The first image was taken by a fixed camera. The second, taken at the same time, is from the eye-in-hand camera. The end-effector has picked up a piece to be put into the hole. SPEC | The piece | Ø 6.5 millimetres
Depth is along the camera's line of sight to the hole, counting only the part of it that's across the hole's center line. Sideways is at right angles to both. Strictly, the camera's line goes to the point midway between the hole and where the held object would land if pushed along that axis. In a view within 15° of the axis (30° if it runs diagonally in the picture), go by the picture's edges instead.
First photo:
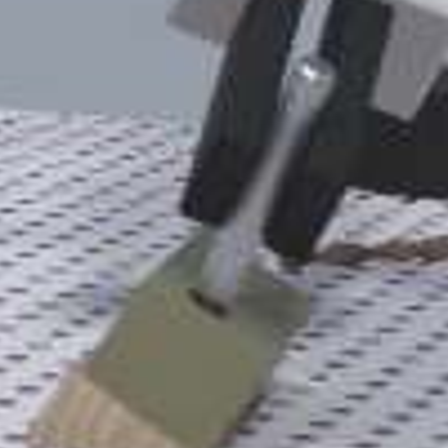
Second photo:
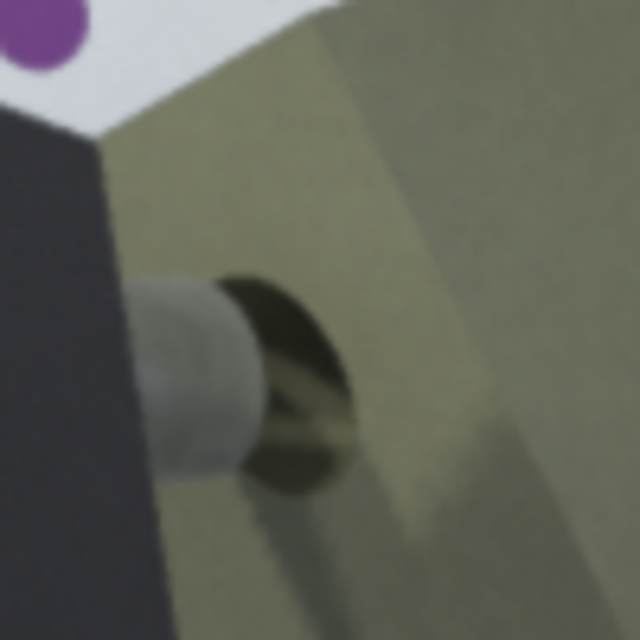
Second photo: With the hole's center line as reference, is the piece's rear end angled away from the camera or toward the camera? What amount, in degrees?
Toward, 8 deg

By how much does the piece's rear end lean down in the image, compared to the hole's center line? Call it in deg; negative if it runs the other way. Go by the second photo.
-13

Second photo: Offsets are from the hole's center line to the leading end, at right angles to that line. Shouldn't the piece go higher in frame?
No

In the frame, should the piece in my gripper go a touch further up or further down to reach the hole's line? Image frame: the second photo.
down

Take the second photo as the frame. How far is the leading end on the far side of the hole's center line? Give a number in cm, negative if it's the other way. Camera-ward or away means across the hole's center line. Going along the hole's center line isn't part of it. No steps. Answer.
0.02
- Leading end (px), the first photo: [214, 293]
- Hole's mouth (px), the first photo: [207, 303]
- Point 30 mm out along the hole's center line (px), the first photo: [312, 150]
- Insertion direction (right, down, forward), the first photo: [-0.54, 0.83, 0.16]
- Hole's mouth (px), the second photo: [270, 386]
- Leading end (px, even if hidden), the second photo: [200, 378]
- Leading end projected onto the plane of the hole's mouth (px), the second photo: [252, 356]
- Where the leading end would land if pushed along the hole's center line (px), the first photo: [206, 305]

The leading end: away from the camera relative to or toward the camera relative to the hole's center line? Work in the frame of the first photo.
Toward

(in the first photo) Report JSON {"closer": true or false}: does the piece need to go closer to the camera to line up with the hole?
{"closer": false}

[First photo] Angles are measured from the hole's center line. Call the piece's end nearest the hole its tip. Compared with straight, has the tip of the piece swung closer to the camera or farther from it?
farther

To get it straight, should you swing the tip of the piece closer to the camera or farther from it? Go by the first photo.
closer
